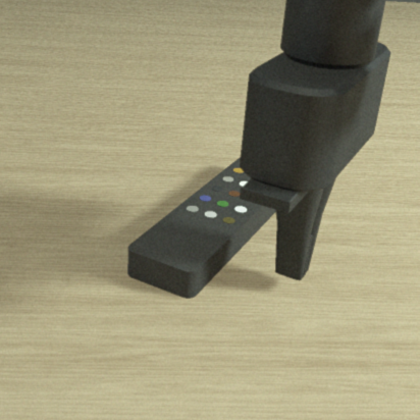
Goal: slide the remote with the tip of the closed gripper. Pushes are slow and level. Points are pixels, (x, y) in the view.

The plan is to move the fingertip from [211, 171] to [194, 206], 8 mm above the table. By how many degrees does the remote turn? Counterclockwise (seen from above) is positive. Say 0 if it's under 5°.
0
